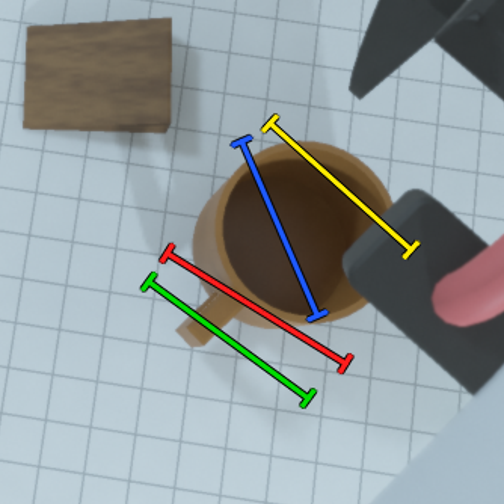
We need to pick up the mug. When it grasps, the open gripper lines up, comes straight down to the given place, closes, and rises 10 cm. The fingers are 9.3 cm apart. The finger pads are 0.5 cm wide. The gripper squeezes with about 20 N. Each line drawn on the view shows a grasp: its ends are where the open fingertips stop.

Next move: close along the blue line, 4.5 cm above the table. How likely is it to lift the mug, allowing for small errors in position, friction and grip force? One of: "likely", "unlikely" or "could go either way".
unlikely
